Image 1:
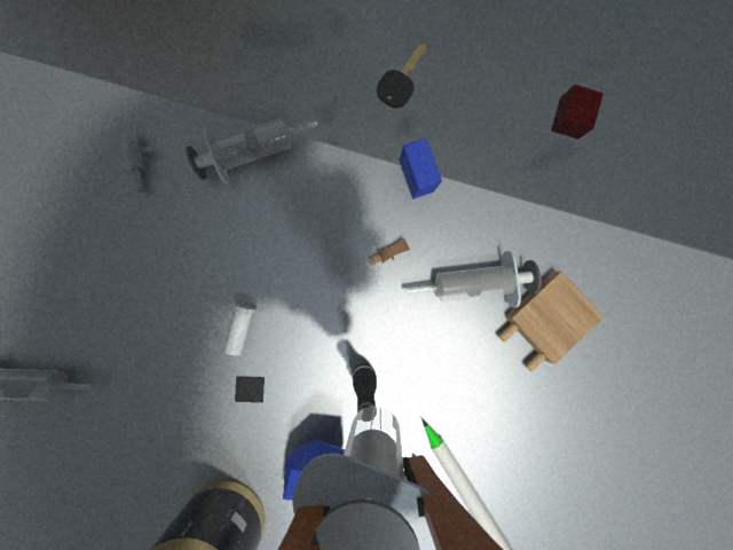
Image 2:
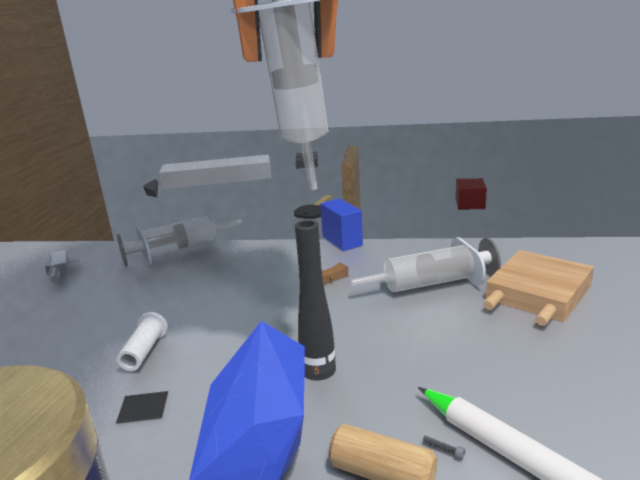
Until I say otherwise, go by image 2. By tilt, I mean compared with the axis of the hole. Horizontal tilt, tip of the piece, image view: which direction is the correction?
Left
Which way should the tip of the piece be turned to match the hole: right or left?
Left
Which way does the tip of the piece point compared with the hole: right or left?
Right
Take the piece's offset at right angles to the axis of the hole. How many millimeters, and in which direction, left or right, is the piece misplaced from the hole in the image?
4.1 mm, right
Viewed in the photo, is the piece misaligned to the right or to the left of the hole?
Right
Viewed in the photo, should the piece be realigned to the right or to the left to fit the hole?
Left
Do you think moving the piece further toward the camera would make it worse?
No
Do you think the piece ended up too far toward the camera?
No
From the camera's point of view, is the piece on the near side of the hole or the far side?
The far side.
